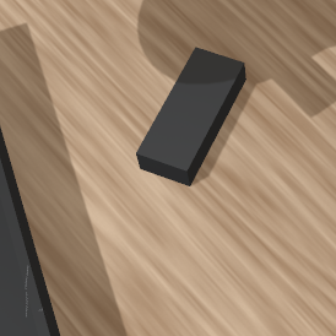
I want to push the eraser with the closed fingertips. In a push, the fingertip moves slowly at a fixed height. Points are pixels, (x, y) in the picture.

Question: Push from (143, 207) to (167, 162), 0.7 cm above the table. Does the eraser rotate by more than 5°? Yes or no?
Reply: No
